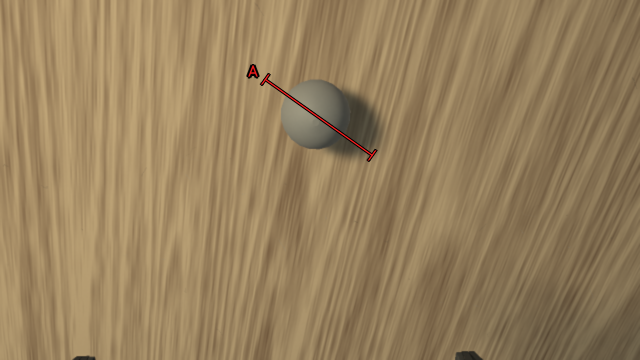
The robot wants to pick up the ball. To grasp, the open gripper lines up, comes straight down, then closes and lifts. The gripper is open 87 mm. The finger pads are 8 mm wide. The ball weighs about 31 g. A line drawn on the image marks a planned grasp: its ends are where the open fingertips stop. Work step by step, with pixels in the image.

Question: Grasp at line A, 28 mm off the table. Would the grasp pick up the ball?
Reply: Open fingertips: [265, 79] and [372, 155]
Way in: clear.
The fingers overlap it by 18 mm from their tips.
Width at the pads: 44 mm
Once gripped, the pads press on it about 10° from head-on.
Weight: about 31 g
Center of mass: [315, 114], 1 mm horizontally from the middle of where it's gripped
The pads can hold that.
Answer: Yes.
